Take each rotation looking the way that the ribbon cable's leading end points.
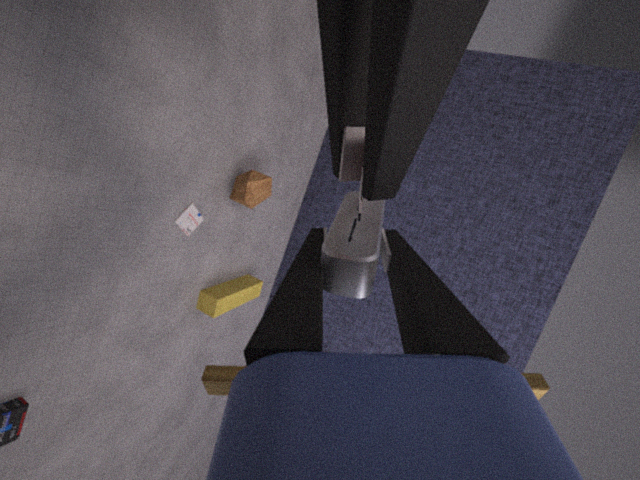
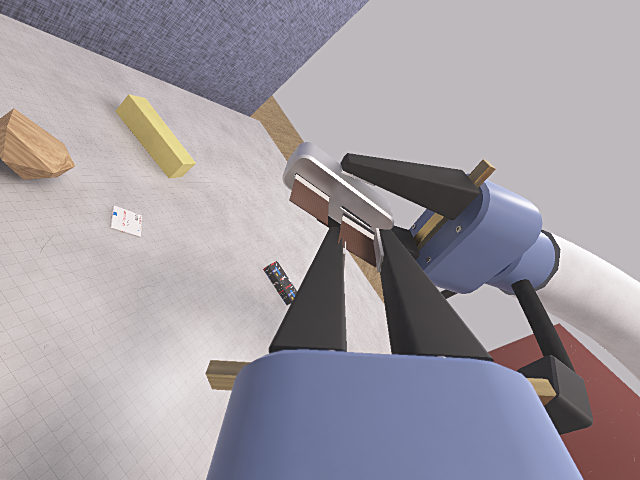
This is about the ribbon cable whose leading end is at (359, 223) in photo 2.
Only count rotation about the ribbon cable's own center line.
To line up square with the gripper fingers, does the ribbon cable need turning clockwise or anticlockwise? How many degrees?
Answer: anticlockwise, 30.6 degrees
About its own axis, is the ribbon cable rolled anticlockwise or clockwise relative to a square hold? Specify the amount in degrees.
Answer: clockwise, 30.6 degrees
